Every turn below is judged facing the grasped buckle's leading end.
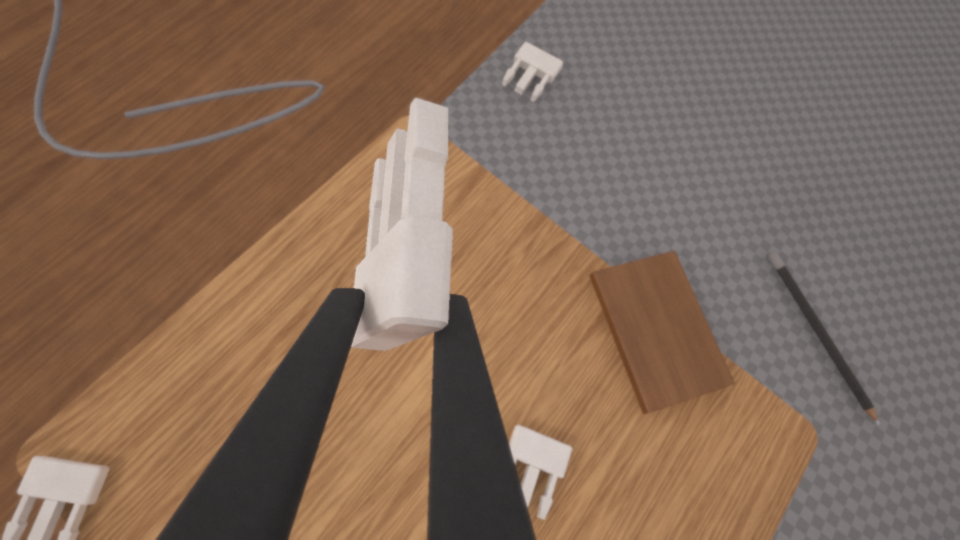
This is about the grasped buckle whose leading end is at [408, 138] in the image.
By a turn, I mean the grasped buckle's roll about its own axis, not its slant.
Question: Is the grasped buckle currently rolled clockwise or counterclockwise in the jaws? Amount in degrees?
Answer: 19.8° counterclockwise
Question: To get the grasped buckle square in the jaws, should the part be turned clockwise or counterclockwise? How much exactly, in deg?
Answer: 19.8° clockwise
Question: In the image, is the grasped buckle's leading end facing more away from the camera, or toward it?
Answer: away
